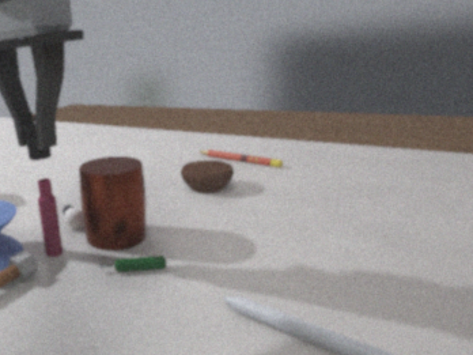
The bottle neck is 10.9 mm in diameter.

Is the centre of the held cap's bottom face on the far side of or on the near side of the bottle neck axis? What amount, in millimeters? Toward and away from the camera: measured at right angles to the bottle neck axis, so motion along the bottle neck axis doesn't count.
Can't tell exactly from this view: probably between 9.0 mm to the near side and 6.0 mm to the far side. A closer look or another angle would help.
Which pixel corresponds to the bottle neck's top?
(44, 180)
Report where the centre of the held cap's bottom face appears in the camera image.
(40, 157)
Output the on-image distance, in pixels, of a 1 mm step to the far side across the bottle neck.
0.4
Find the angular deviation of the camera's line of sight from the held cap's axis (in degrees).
76
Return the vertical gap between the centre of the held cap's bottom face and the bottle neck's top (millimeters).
19.4
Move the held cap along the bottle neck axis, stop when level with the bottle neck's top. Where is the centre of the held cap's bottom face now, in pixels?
(43, 180)
